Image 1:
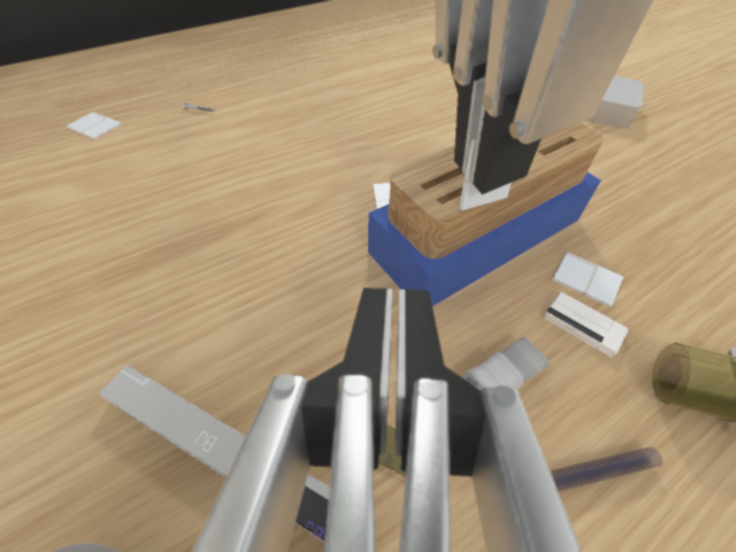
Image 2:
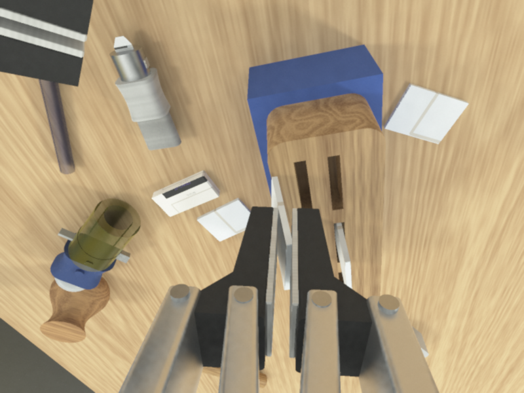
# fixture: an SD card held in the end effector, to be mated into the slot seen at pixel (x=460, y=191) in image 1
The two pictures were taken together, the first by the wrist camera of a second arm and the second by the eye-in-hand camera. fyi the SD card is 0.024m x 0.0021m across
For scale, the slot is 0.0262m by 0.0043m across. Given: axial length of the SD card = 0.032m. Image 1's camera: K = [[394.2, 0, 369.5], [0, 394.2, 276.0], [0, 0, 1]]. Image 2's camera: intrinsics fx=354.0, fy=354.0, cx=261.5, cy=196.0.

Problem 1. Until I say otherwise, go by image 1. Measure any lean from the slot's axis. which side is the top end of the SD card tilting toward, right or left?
left
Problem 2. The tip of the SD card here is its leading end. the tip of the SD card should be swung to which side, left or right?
left
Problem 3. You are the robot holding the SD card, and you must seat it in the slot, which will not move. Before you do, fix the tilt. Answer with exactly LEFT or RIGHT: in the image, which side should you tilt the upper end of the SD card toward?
RIGHT
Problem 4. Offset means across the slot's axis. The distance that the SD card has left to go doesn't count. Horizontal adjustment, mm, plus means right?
-11.2 mm
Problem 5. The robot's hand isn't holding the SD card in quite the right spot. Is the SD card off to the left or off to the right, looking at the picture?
It's off to the right.
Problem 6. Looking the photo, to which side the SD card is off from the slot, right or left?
Right
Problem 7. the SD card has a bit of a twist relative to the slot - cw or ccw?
cw
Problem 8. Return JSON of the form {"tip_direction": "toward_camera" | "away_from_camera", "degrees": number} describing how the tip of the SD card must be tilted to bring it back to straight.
{"tip_direction": "away_from_camera", "degrees": 6}
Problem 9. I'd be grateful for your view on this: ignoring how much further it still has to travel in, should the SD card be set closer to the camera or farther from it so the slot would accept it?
farther
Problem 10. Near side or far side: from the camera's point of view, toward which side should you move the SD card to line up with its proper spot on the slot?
Far side
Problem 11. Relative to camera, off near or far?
Near
